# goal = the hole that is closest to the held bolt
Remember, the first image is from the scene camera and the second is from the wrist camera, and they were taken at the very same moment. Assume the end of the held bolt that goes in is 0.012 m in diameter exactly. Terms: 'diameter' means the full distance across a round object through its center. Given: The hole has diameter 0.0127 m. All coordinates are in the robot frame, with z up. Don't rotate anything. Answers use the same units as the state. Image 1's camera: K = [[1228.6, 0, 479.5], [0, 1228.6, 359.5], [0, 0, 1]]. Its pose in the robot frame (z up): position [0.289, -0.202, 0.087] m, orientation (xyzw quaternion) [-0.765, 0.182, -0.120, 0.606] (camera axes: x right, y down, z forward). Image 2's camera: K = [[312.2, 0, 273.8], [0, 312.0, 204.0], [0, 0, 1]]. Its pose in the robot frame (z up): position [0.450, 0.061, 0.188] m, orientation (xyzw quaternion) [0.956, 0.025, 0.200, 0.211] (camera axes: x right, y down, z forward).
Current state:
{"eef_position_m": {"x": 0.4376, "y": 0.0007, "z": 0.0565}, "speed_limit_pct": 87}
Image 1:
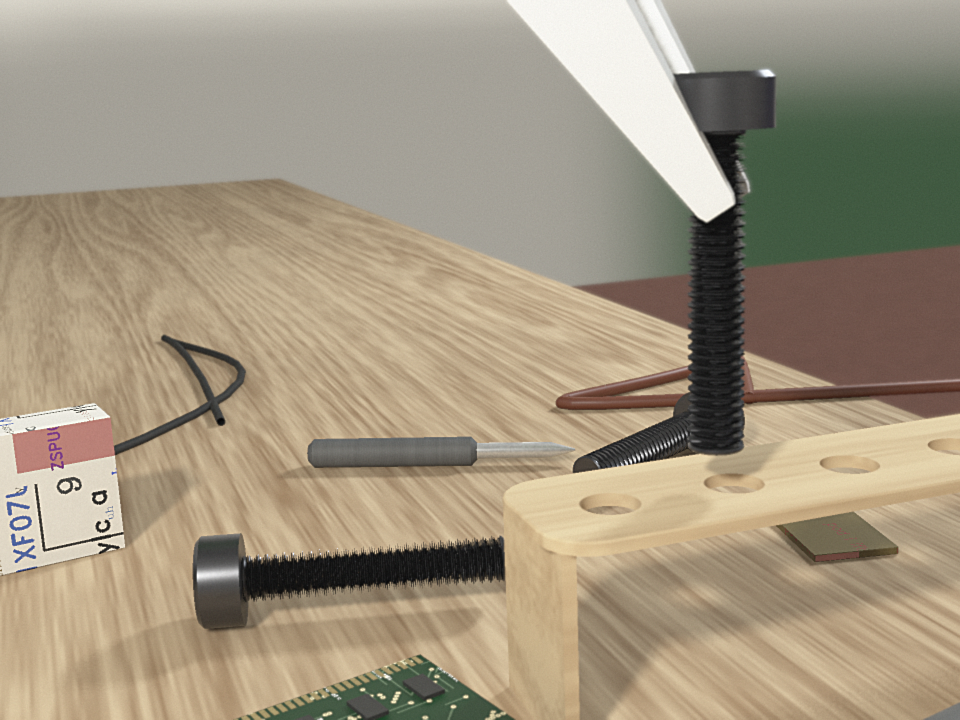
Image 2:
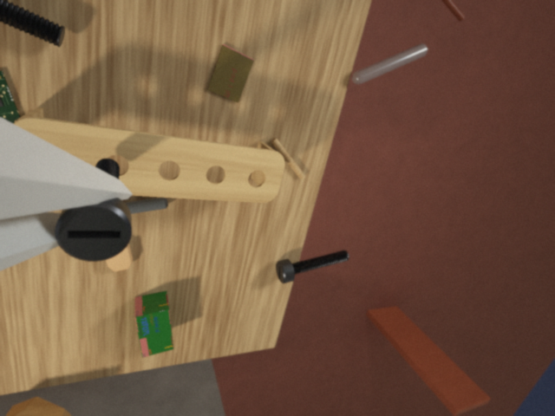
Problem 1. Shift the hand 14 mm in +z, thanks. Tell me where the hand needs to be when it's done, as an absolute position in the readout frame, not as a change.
{"x": 0.4376, "y": 0.0007, "z": 0.0705}
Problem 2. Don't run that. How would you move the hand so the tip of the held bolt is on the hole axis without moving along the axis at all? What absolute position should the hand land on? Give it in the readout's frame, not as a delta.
{"x": 0.4415, "y": -0.0005, "z": 0.0565}
